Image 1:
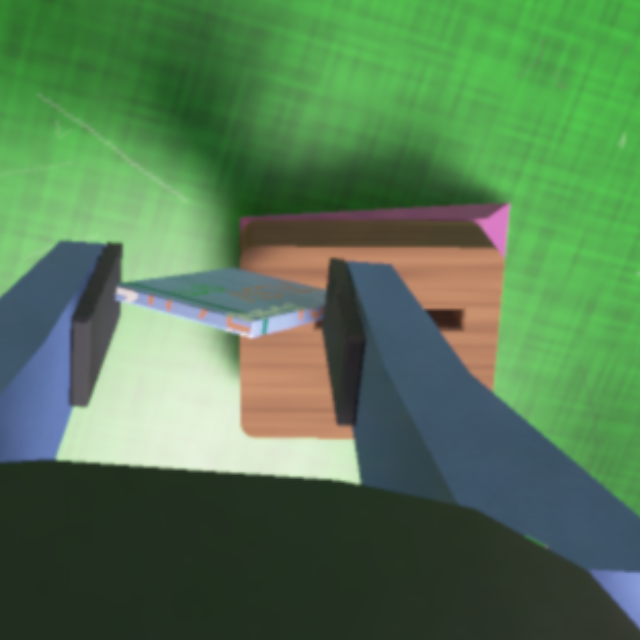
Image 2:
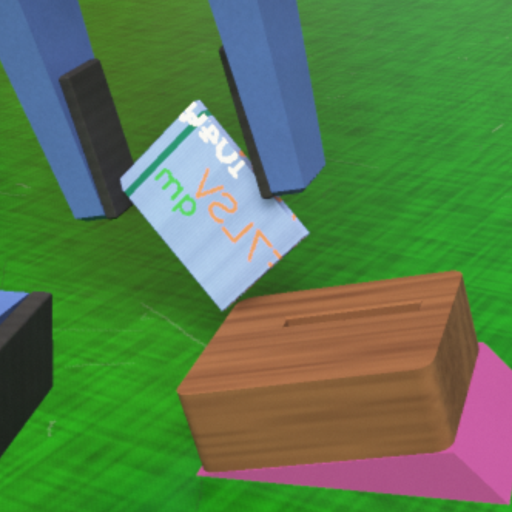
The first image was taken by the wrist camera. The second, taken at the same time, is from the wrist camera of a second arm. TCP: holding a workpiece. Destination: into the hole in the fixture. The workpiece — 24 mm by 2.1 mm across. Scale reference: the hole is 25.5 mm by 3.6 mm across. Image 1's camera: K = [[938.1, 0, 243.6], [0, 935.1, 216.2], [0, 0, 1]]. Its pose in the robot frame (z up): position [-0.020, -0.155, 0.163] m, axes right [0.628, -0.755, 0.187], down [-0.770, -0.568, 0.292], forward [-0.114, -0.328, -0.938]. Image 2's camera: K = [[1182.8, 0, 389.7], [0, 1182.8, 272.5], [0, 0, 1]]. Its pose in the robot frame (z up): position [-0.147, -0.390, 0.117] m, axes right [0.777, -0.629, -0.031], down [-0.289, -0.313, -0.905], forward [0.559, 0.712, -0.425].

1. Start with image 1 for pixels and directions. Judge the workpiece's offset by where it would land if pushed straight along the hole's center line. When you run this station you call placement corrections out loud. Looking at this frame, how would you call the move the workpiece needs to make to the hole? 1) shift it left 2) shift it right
2
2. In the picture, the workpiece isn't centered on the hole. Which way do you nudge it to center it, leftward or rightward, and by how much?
Rightward, 14.7 mm
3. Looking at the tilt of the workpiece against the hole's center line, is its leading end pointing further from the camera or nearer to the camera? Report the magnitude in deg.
further, 22°
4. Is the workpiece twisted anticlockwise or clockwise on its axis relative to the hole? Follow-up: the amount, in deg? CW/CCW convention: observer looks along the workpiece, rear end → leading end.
clockwise, 4°
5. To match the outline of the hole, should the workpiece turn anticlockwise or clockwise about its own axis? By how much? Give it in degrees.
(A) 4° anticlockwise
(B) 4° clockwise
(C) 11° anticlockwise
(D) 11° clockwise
A
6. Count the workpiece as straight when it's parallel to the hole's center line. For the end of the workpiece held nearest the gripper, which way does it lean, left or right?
left
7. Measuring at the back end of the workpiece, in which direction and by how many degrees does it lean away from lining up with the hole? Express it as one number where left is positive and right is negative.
+27°
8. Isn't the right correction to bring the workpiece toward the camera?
No
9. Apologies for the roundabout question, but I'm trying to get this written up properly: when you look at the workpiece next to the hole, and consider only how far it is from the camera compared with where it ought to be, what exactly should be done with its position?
Move it farther from the camera
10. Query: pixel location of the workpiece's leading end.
[292, 287]
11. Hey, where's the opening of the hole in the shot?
[388, 318]
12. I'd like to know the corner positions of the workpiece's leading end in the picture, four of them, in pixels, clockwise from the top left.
[232, 267], [359, 296], [357, 309], [231, 279]
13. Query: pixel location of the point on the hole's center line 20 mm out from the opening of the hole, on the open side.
[405, 370]
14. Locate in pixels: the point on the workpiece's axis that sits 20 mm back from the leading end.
[226, 300]
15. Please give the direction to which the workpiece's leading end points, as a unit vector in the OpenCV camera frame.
[0.53, -0.03, 0.85]
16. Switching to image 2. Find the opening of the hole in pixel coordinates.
[349, 313]
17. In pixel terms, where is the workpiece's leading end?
[265, 273]
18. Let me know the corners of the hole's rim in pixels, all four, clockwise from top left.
[286, 317], [420, 300], [416, 309], [280, 326]
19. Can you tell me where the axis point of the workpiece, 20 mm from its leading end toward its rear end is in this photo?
[197, 191]
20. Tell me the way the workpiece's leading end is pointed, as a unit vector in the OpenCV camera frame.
[0.64, 0.77, -0.03]
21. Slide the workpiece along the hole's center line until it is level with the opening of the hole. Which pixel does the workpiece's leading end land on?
[274, 304]
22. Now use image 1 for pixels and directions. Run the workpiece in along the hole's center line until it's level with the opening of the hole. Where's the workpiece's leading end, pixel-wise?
[291, 273]
